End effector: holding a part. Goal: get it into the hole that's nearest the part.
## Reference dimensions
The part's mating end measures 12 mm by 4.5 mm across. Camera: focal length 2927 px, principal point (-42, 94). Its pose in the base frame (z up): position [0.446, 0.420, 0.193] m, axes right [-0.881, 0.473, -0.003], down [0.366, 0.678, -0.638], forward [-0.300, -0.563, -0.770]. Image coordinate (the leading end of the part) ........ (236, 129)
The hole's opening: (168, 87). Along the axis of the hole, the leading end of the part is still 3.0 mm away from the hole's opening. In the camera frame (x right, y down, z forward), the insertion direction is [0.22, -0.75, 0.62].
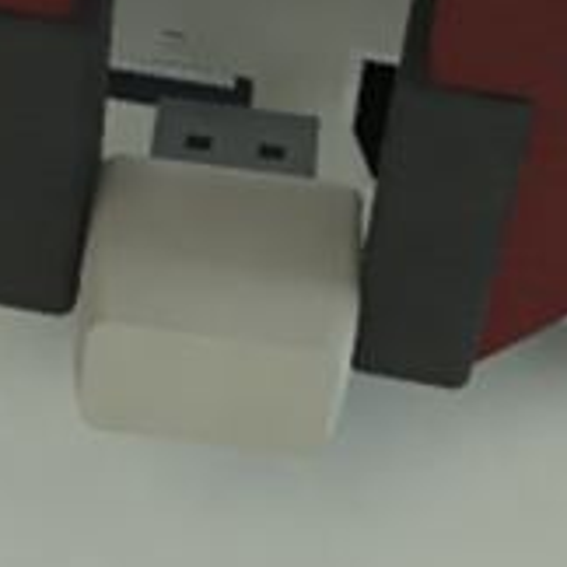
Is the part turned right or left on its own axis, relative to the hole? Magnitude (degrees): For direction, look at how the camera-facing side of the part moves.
1° right
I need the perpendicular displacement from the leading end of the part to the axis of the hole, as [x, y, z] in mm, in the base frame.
[4.2, -3.7, 0.0]
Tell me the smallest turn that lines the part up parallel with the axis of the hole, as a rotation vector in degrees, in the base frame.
[-13, 11, -4]
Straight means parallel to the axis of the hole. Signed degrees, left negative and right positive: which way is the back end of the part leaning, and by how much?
+3°
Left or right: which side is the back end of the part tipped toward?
Right
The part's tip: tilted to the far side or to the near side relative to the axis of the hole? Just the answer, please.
far side
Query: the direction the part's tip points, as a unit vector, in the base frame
[-0.57, -0.77, -0.30]
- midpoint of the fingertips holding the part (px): (218, 287)
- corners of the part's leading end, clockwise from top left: (158, 94), (320, 115), (312, 165), (152, 144)
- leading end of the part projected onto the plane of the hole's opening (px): (242, 99)
